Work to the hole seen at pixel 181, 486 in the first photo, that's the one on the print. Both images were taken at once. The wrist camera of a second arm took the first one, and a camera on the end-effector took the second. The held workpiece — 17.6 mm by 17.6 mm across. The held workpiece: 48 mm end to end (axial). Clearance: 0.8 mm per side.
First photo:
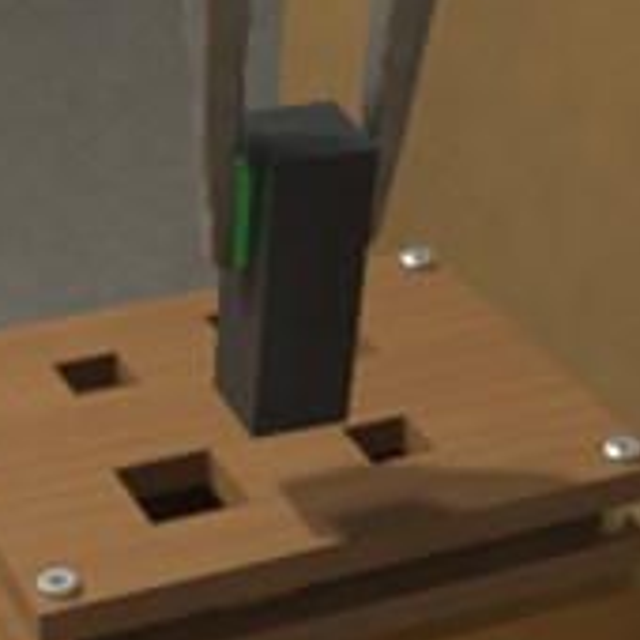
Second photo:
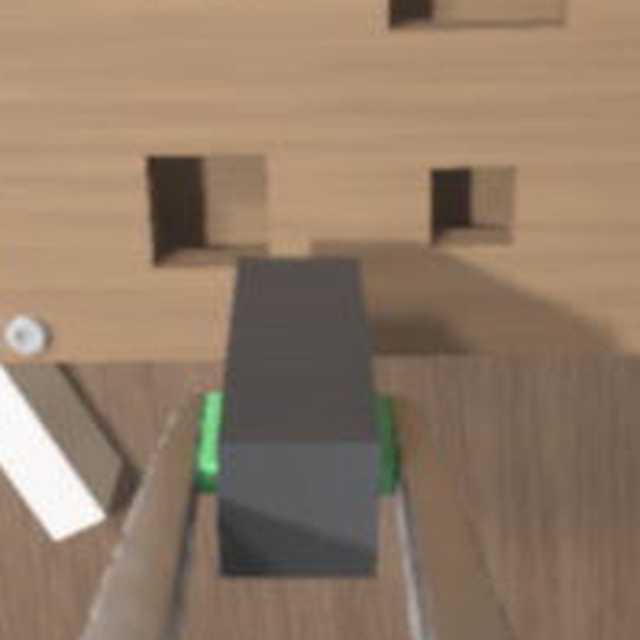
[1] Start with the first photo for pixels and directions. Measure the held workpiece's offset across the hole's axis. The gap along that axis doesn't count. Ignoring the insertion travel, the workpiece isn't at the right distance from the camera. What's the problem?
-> It's too close to the camera.
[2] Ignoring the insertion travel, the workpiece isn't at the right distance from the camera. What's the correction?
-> Move it farther from the camera.
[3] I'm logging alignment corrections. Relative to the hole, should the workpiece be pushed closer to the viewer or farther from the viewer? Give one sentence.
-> It should be pushed farther from the viewer.
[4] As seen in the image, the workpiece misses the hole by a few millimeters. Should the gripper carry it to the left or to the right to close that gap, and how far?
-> To the left, 17 mm
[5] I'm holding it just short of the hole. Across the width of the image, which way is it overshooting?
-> To the right.
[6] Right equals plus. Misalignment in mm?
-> 17 mm
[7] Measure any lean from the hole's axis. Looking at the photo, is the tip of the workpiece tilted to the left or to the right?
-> To the left.
